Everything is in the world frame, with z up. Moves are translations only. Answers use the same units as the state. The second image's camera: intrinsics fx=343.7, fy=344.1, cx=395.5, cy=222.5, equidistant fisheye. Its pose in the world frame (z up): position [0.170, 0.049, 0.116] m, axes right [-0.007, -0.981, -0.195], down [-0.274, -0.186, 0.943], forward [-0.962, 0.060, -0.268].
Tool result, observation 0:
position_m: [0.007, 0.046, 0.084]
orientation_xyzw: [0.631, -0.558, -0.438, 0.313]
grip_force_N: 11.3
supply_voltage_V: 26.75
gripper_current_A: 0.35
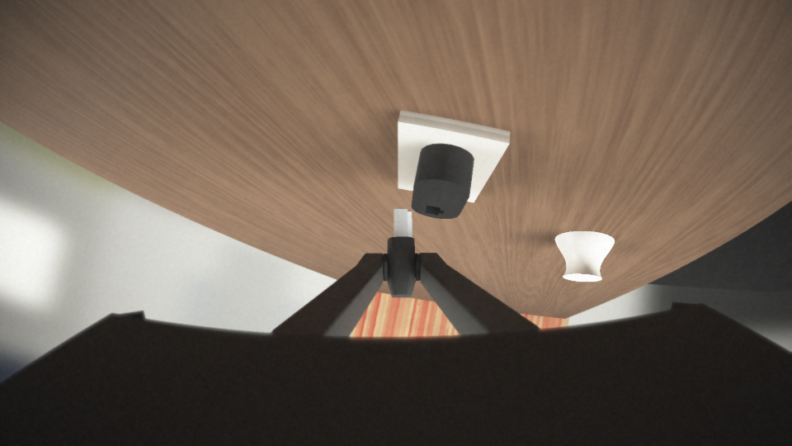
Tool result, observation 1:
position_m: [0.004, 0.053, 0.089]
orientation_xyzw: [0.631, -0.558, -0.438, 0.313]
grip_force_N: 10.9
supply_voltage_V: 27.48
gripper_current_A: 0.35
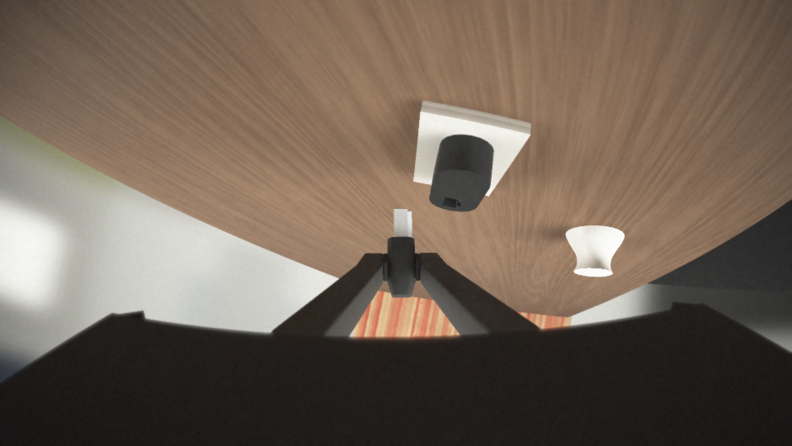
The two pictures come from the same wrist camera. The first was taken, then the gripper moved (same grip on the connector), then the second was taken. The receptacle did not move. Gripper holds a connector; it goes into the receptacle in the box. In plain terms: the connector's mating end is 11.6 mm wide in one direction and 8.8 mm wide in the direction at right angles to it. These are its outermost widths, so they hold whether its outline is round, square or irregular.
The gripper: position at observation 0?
[0.007, 0.046, 0.084]
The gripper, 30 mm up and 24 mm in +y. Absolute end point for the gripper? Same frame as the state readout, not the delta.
[0.004, 0.077, 0.119]
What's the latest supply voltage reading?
27.48 V
